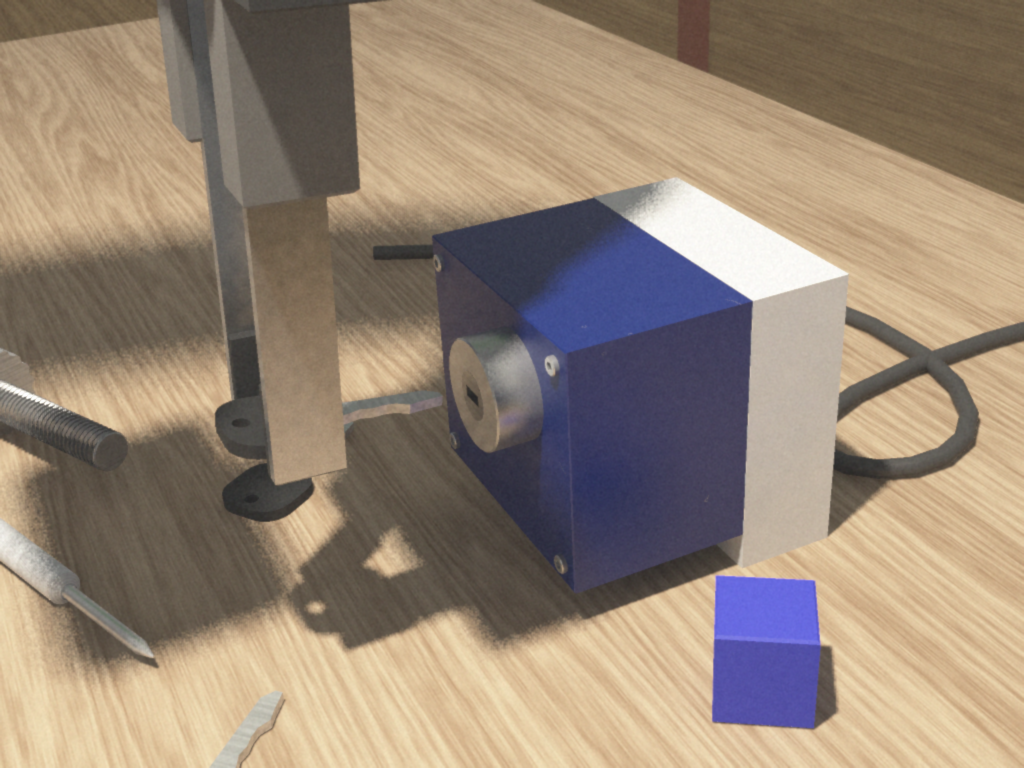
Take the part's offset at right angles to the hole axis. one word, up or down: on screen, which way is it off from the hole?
up

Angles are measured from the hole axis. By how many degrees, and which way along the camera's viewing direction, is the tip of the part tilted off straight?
4.2° away from the camera

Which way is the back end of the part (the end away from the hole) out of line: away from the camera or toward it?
Toward it

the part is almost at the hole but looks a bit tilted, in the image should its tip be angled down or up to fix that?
its tip should be angled up.

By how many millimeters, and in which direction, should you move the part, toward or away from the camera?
1 mm away from the camera

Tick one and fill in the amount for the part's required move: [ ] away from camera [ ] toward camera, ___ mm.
Away from camera, 1 mm
